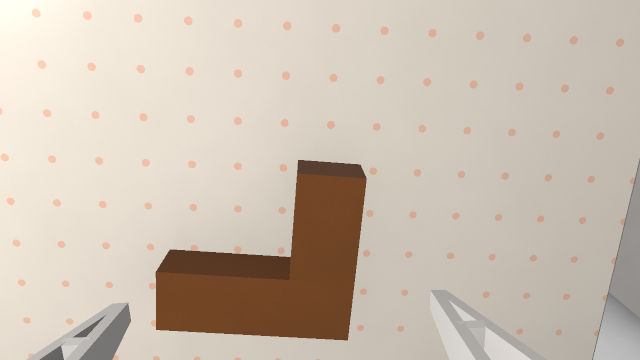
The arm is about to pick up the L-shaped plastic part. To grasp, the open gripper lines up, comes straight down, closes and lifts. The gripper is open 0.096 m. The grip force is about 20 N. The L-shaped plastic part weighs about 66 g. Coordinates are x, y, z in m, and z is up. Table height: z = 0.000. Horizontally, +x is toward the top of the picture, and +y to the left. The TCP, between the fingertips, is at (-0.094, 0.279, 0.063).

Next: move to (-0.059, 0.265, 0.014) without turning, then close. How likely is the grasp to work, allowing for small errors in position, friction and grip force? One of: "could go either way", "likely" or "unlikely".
could go either way

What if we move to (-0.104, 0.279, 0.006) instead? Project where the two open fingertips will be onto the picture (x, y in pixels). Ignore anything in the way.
(177, 261) and (396, 252)
